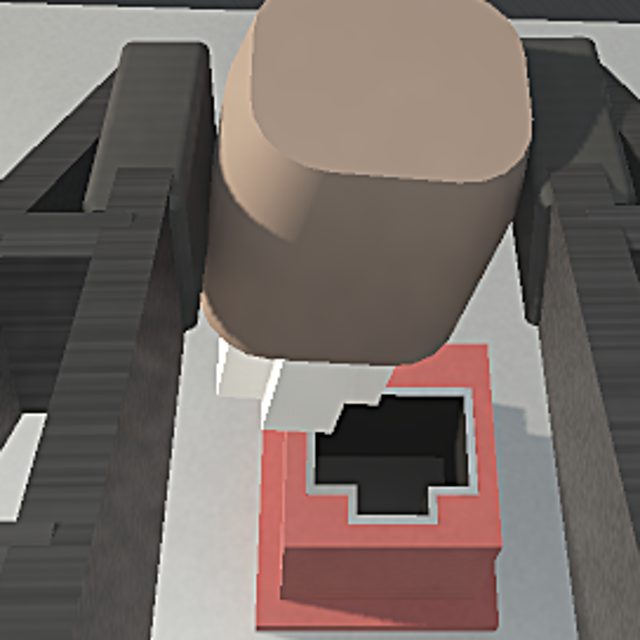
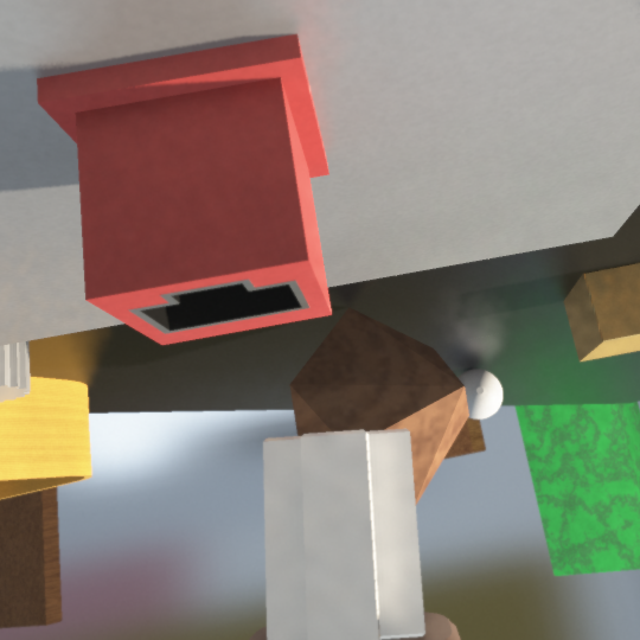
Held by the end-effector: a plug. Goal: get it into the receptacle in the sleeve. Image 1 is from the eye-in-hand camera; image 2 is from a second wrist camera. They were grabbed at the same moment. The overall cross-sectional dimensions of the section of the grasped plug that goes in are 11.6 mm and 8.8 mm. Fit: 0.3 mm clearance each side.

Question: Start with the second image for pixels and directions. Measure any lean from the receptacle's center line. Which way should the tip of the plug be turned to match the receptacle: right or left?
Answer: Left
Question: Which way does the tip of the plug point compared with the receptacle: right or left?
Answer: Right
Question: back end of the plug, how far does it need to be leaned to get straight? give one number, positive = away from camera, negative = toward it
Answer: -2°
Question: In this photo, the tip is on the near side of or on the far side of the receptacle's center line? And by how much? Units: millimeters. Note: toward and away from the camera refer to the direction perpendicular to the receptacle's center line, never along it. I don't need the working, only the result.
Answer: far side, 0.5 mm
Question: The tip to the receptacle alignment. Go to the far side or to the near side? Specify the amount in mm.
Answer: near side, 0.5 mm
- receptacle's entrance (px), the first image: (391, 439)
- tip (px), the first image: (297, 357)
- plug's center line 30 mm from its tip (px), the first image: (371, 136)
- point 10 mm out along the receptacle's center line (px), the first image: (402, 392)
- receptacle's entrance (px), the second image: (225, 308)
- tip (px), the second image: (340, 435)
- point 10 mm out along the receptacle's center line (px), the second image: (239, 424)
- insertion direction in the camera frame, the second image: [-0.17, -0.95, 0.28]
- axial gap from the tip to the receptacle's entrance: 12.2 mm
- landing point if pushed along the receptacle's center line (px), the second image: (318, 297)
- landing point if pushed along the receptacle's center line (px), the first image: (293, 417)
